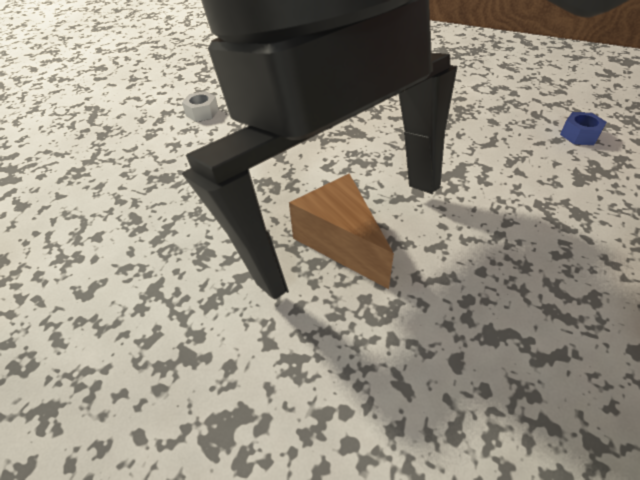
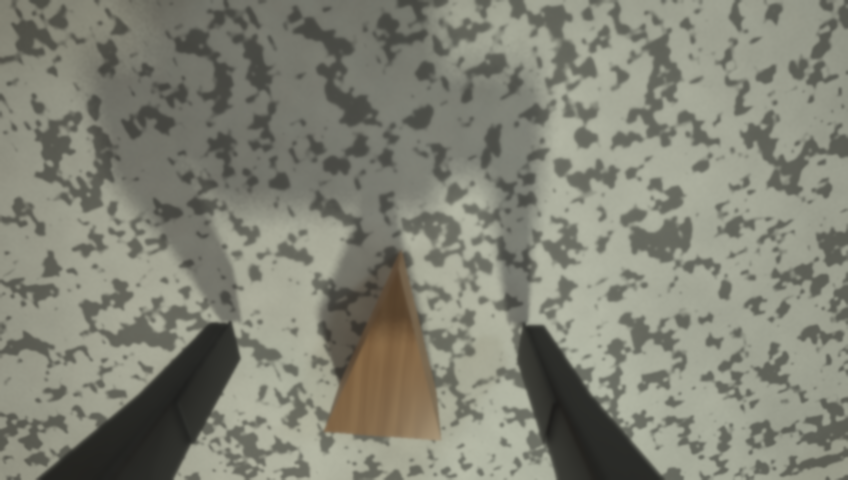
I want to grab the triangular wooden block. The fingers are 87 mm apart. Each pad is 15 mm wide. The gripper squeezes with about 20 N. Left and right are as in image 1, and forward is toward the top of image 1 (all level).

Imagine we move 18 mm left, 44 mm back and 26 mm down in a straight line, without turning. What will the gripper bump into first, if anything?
The table
